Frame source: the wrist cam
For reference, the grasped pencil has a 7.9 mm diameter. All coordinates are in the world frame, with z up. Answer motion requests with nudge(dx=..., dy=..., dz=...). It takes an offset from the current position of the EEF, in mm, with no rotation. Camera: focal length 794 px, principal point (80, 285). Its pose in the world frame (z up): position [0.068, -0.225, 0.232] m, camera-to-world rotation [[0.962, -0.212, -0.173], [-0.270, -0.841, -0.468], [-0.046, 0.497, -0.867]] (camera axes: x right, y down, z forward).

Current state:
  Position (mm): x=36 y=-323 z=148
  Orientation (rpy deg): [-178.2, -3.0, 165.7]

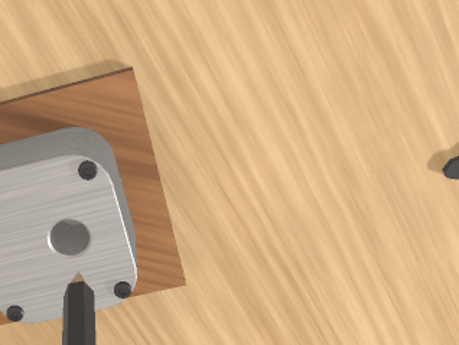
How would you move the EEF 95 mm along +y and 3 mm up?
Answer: nudge(dx=0, dy=95, dz=3)
